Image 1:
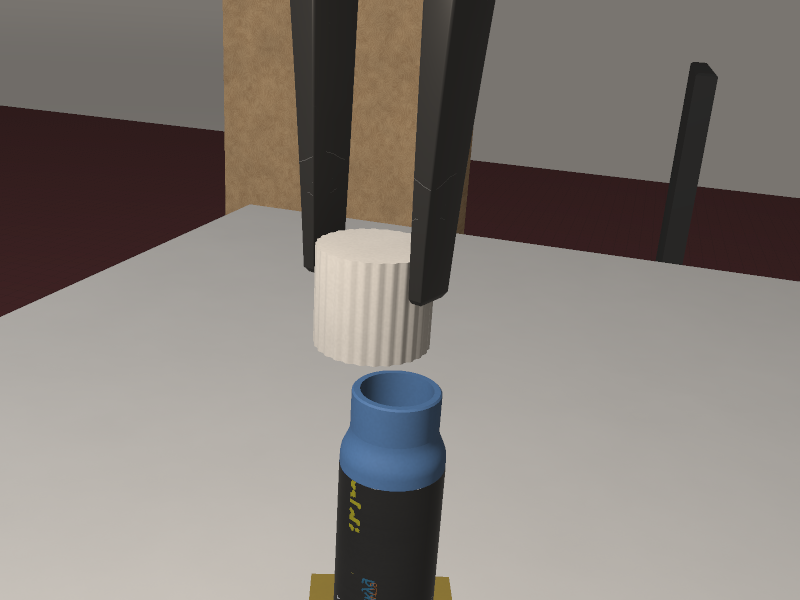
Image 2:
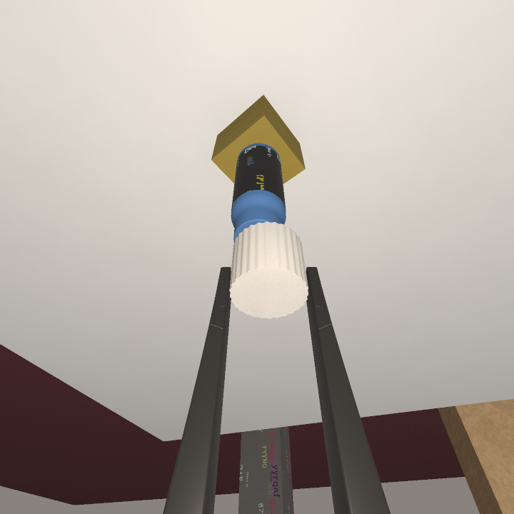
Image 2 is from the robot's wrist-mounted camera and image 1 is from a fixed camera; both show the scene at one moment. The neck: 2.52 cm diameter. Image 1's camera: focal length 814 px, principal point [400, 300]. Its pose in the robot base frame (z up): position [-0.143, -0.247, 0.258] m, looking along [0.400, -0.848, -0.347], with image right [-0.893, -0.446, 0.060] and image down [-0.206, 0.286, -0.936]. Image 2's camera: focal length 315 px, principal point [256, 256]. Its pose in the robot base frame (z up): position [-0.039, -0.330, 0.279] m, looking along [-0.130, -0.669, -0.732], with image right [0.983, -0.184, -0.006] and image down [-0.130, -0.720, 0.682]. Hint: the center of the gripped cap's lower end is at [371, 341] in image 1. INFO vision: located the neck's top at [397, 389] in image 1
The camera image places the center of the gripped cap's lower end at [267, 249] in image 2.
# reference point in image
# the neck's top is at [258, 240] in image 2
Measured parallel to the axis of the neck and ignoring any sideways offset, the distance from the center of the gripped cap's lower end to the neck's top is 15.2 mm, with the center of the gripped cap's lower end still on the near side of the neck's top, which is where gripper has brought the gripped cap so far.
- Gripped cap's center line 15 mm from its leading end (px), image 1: [374, 288]
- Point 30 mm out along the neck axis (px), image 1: [404, 287]
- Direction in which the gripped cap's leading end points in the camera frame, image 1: [-0.06, 0.94, 0.35]
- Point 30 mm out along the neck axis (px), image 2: [258, 284]
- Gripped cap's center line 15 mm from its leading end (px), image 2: [268, 273]
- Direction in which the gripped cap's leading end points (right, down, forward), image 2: [0.00, -0.68, 0.73]
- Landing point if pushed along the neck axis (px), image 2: [267, 228]
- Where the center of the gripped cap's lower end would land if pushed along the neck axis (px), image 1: [368, 393]

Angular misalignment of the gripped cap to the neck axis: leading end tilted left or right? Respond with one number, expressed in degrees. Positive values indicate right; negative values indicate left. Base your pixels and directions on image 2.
0

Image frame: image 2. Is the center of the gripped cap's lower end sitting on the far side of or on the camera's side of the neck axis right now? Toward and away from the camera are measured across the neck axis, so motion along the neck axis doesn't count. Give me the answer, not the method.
Camera's side

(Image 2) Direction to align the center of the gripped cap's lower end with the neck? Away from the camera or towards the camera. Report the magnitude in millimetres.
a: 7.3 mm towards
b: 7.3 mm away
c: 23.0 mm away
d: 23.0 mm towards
b

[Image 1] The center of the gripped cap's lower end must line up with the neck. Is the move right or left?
Right

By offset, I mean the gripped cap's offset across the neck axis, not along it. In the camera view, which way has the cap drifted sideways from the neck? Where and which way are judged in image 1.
To the left
